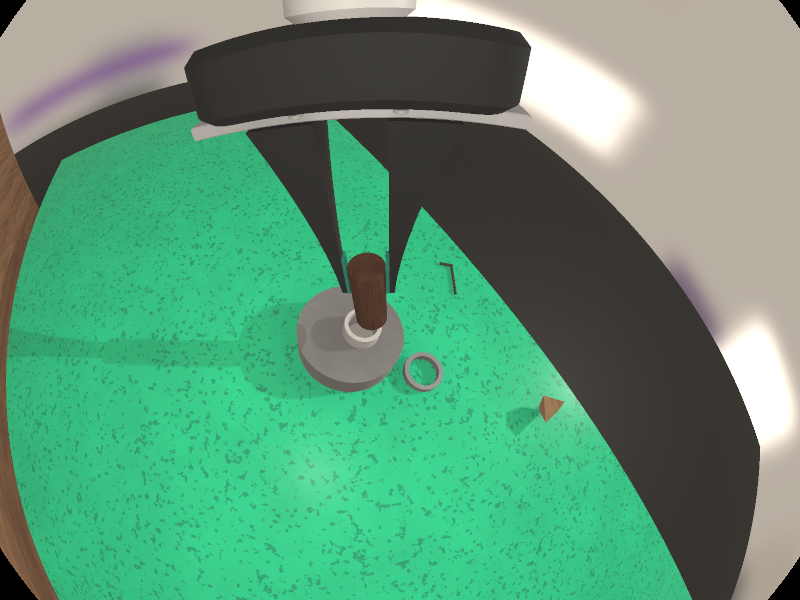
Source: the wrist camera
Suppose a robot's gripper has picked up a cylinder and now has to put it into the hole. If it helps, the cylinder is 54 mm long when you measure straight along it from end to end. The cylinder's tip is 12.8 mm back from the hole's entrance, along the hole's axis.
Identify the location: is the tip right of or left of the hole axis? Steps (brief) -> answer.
Tip at (371, 316), hole at (363, 324)
Gap along the axis ≈ 12.8 mm
Pushed straight in, it lands at (368, 325)
Its miss has a component of 5.1 px right
Scale that way ≈ 1.34 px/mm
Offset = 5.1 / 1.34 = 3.8 mm
Answer: right
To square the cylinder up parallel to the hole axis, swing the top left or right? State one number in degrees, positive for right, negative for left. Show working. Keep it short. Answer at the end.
Tip at (371, 316)
50 mm back along its center line: (366, 271)
If it were straight, that would be at (387, 273)
The difference has a component of 20.6 px left
At about 1.74 px/mm, that's 20.6 / 1.74 = 11.8 mm
Its top leans asin(11.8 / 50) = 14° that way, so its tip points right
Answer: +14
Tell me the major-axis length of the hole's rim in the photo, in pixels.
30 px
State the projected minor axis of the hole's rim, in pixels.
26 px
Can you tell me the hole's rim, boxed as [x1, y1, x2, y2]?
[348, 311, 378, 337]
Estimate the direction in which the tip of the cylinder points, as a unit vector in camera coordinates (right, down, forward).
[-0.03, 0.59, 0.81]
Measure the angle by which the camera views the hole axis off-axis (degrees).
30 deg
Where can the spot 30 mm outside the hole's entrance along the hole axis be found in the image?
(370, 302)
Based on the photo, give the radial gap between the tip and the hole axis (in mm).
3.9 mm
